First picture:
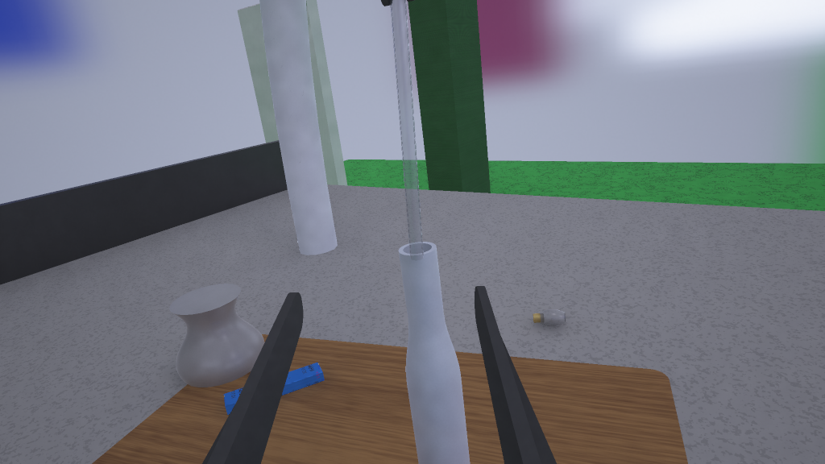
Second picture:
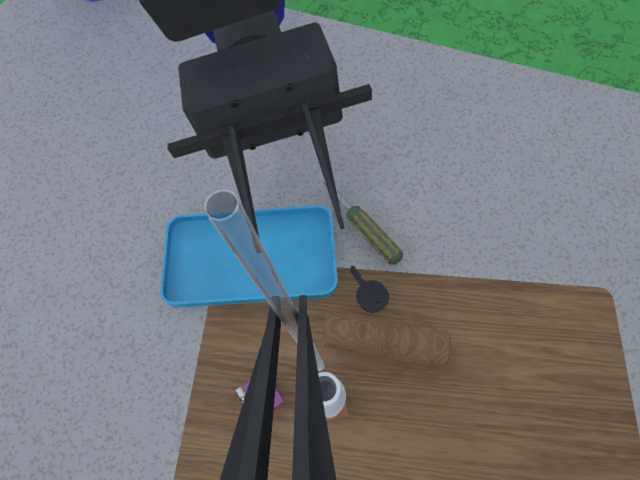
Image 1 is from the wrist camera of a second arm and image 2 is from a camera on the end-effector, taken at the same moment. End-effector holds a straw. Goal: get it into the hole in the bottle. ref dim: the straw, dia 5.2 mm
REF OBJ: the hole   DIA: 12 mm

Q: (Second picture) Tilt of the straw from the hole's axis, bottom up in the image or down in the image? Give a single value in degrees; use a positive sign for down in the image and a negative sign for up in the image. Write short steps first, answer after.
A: Bottom at (319, 365)
50 mm back along its center line: (307, 346)
If it were straight, that would be at (315, 349)
The difference has a component of 2.9 px up in the image
At about 2.61 px/mm, that's 2.9 / 2.61 = 1.1 mm
Its upper end leans asin(1.1 / 50) = 1° that way, so its bottom points down in the image
Final answer: 1

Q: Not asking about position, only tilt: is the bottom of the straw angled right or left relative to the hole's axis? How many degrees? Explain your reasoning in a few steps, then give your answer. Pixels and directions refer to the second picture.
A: Bottom at (319, 365)
50 mm back along its center line: (307, 346)
If it were straight, that would be at (315, 349)
The difference has a component of 7.3 px left
At about 2.56 px/mm, that's 7.3 / 2.56 = 2.9 mm
Its upper end leans asin(2.9 / 50) = 3° that way, so its bottom points right
Final answer: 3° right

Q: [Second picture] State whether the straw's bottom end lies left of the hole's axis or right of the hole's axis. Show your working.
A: Bottom at (319, 365), hole at (324, 388)
Gap along the axis ≈ 0.3 mm
Pushed straight in, it lands at (319, 365)
Its miss has a component of 4.9 px left
Scale that way ≈ 2.02 px/mm
Offset = 4.9 / 2.02 = 2.4 mm
Final answer: Left

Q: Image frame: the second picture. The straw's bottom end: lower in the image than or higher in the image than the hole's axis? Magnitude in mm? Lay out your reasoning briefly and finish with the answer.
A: Bottom at (319, 365), hole at (324, 388)
Gap along the axis ≈ 0.3 mm
Pushed straight in, it lands at (319, 365)
Its miss has a component of 22.9 px up in the image
Scale that way ≈ 2.11 px/mm
Offset = 22.9 / 2.11 = 10.9 mm
Final answer: 10.9 mm higher
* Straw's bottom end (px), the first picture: (416, 257)
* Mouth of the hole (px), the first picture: (417, 248)
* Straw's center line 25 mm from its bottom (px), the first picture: (412, 196)
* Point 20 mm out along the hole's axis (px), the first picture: (411, 201)
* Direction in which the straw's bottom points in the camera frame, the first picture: [0.07, 0.93, 0.35]
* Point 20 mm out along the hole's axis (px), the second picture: (323, 385)
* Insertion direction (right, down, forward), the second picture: [0.05, 0.39, 0.92]
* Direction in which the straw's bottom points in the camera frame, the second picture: [0.11, 0.41, 0.91]
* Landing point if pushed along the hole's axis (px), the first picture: (417, 258)
